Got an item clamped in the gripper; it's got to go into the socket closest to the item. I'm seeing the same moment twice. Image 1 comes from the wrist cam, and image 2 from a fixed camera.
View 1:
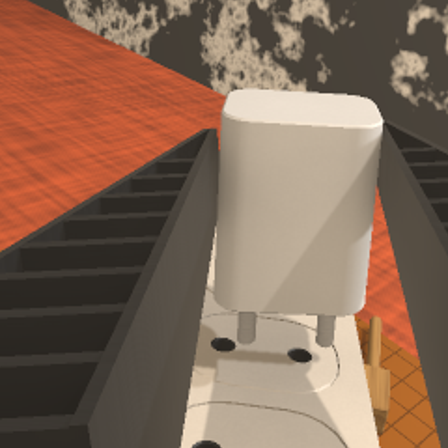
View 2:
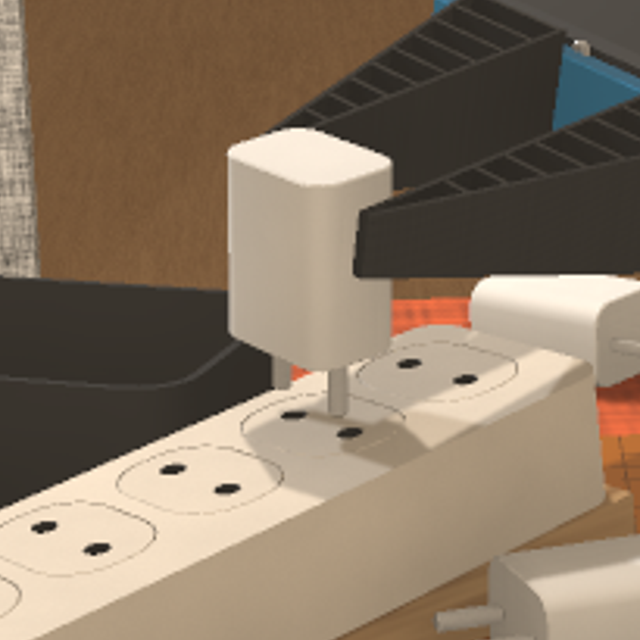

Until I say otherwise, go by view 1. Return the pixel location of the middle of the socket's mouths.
(261, 349)

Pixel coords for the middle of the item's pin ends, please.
(285, 341)

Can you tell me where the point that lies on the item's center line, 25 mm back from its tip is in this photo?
(292, 248)

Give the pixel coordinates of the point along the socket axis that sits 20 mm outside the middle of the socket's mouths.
(276, 275)

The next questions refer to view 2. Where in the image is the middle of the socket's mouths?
(321, 423)

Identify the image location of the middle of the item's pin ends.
(310, 400)

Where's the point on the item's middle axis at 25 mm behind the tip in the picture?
(309, 300)

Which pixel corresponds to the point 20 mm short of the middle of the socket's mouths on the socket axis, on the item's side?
(311, 342)

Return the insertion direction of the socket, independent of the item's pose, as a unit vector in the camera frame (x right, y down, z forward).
[0.15, 0.93, 0.35]

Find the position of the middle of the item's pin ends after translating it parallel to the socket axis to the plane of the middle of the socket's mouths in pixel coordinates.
(312, 416)

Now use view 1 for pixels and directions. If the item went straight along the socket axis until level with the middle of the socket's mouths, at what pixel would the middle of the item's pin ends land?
(282, 356)

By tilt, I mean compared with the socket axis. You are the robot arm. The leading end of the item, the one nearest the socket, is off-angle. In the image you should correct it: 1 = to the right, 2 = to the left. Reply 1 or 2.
2

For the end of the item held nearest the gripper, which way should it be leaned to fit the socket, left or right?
right

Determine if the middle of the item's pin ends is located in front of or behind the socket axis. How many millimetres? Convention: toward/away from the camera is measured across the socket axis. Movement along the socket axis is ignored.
1 mm in front

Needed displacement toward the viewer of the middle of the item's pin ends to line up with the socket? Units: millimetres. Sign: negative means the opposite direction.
-1

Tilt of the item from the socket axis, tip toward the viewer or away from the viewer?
Away

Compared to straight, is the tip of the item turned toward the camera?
No
